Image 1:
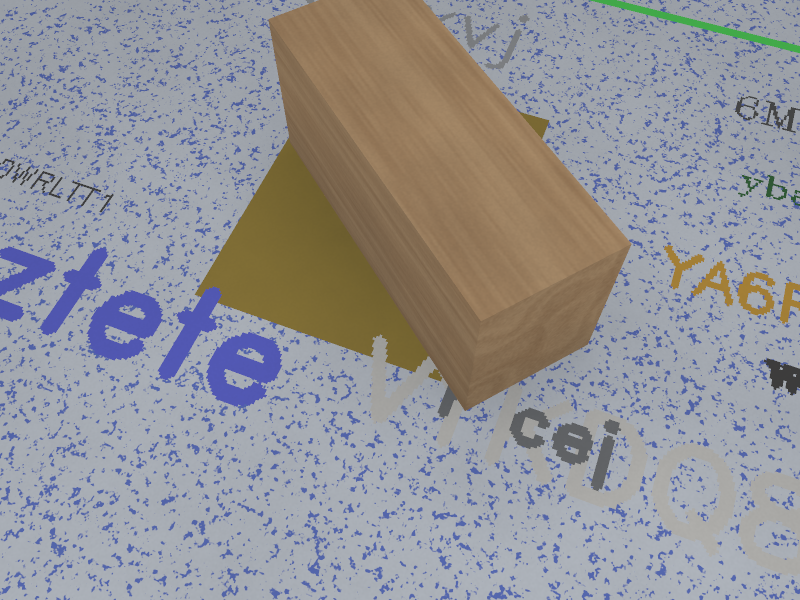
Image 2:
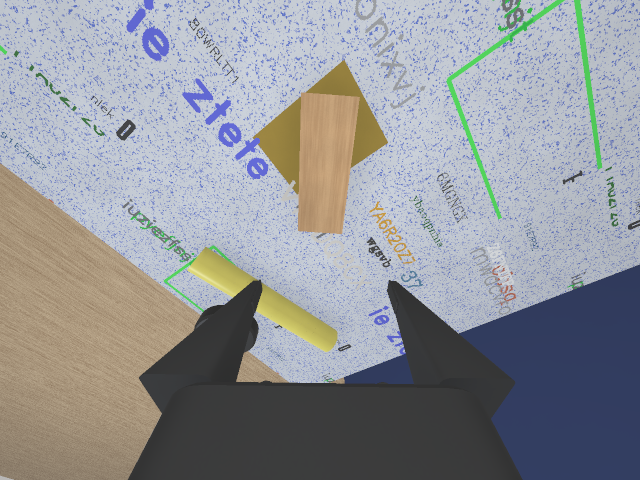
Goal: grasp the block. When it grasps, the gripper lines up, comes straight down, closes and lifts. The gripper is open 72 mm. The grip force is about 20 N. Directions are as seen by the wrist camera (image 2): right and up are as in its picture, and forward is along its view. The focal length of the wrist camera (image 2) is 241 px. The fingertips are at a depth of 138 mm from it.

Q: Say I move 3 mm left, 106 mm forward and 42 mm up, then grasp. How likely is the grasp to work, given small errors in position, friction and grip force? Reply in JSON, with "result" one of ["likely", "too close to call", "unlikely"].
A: {"result": "likely"}

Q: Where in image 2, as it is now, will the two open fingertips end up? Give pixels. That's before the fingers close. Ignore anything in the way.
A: (284, 223) and (355, 224)

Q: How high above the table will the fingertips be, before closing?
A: 33 mm
